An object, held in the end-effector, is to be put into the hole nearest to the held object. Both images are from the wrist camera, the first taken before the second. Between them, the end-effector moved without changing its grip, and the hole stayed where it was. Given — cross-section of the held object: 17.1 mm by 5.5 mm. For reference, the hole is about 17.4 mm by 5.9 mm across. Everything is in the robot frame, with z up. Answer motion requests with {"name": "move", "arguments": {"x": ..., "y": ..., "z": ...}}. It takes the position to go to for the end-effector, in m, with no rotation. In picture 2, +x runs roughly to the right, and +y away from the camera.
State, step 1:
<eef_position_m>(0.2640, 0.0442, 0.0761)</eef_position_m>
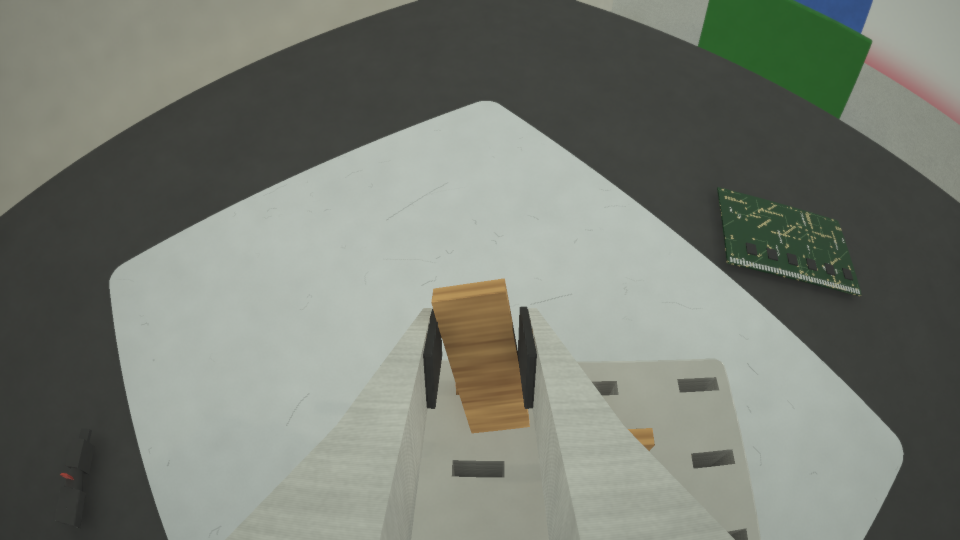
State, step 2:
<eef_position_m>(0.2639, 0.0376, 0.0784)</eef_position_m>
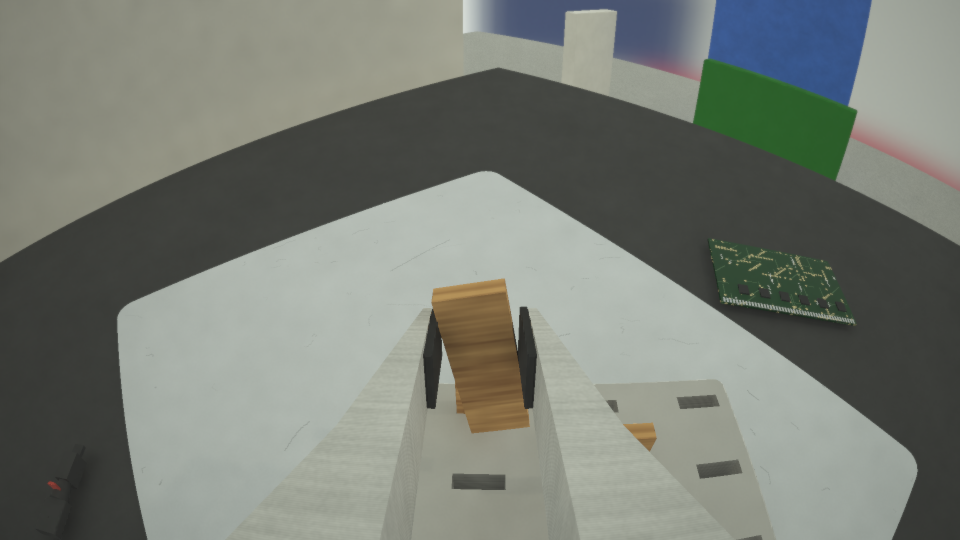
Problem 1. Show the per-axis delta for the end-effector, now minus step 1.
(-0.0001, -0.0066, 0.0023)
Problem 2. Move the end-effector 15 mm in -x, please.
{"name": "move", "arguments": {"x": 0.2489, "y": 0.0376, "z": 0.0784}}
